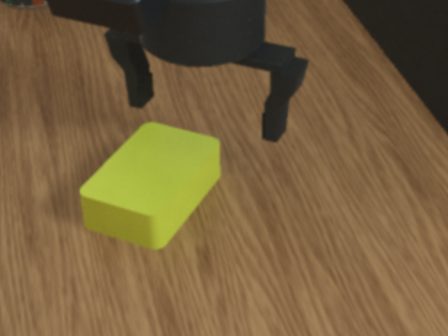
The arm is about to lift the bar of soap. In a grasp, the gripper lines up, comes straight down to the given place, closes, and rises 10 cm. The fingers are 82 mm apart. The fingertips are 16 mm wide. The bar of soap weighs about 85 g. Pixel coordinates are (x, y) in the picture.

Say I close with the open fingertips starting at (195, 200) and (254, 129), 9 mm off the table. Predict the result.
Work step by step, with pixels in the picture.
Way in: a finger hits the bar of soap at (190, 179).
Answer: A finger hits the bar of soap on the way in.
